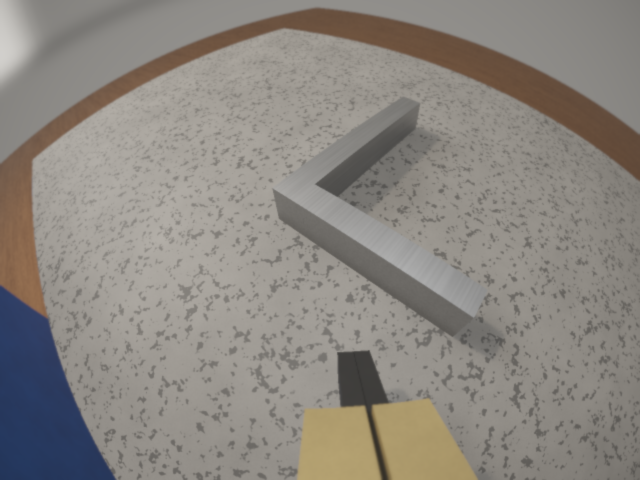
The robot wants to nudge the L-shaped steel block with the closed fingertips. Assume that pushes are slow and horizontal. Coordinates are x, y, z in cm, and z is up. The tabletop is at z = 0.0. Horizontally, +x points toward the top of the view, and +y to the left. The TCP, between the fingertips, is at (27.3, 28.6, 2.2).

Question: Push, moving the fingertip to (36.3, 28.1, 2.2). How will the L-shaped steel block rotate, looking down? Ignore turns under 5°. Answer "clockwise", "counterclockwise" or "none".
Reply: none

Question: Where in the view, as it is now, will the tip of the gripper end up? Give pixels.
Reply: (353, 209)

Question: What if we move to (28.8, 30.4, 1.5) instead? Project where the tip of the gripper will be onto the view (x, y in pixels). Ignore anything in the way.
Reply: (313, 337)
